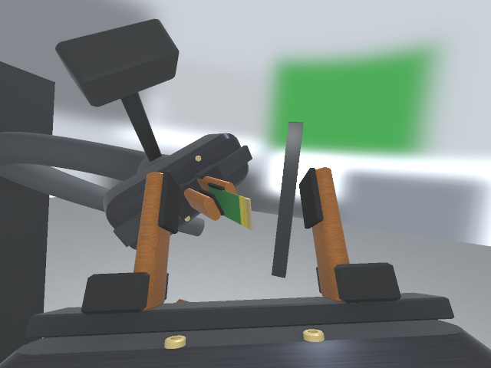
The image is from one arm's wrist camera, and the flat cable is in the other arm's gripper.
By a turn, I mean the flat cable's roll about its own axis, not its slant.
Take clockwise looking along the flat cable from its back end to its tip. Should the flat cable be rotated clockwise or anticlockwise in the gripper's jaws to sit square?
Clockwise
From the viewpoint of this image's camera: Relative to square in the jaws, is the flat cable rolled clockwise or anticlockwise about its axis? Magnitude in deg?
Clockwise, 23°
